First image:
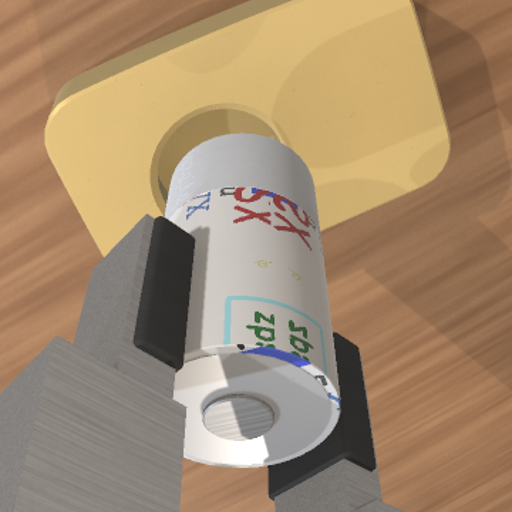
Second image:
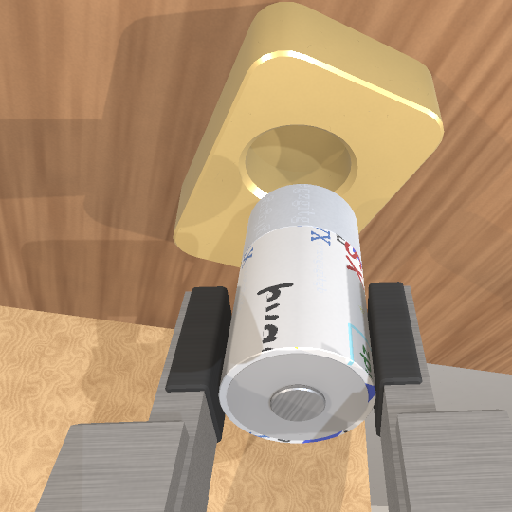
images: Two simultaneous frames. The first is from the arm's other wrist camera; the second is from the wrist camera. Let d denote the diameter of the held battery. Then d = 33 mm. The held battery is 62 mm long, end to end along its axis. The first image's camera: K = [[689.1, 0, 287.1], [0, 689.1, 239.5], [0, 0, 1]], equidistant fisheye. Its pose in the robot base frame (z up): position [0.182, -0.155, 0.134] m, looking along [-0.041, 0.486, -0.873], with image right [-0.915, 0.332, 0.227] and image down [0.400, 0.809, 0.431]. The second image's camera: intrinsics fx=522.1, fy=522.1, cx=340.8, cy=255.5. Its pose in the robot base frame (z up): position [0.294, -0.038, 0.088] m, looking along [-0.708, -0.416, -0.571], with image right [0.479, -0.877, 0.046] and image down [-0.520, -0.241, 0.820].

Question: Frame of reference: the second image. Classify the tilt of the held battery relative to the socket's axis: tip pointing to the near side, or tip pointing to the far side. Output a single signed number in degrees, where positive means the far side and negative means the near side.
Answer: 16
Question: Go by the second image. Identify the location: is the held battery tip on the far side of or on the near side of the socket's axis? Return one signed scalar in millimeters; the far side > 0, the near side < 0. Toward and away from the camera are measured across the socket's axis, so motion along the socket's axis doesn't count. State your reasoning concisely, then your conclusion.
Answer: The second image: tip at (303, 230), socket at (298, 170)
The first image: tip at (242, 195), socket at (224, 174)
Let g be the gap along the axis, d the offset away from the second image's camera, and s the offset to the right in the second image
s ≈ 1.4 mm
In the second image it looks 17.8 mm out along the axis: 0.72 g + 0.7 d = 17.8
In the first image it looks 2.0 mm across the axis (right is positive): 0.9 d - 0.44 s = 2.0
Solving: g = 21.9 mm, d = 2.9 mm
=> 2.9
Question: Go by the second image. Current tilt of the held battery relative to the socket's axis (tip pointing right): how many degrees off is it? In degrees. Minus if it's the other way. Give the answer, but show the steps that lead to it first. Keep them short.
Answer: Tip at (303, 230)
50 mm back along its center line: (299, 360)
If it were straight, that would be at (303, 391)
The difference has a component of 4.7 px left
At about 4.24 px/mm, that's 4.7 / 4.24 = 1.1 mm
Its tail end leans asin(1.1 / 50) = 1° that way, so its tip points right
=> 1
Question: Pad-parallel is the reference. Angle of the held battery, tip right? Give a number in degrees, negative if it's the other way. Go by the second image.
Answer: 0
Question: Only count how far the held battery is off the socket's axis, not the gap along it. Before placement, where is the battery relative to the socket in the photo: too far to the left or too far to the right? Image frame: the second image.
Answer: It's too far to the right.
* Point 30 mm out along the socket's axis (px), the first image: (243, 222)
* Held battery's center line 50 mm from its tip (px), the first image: (239, 363)
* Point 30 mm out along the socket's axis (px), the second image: (298, 246)
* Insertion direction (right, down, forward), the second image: [-0.05, -0.82, 0.57]
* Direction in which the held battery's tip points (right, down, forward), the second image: [-0.04, -0.62, 0.78]
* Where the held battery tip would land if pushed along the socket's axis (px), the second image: (302, 177)
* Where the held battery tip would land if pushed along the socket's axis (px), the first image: (227, 163)
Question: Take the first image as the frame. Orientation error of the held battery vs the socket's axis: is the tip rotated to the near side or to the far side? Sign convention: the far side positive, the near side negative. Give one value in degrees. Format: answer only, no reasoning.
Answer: -8
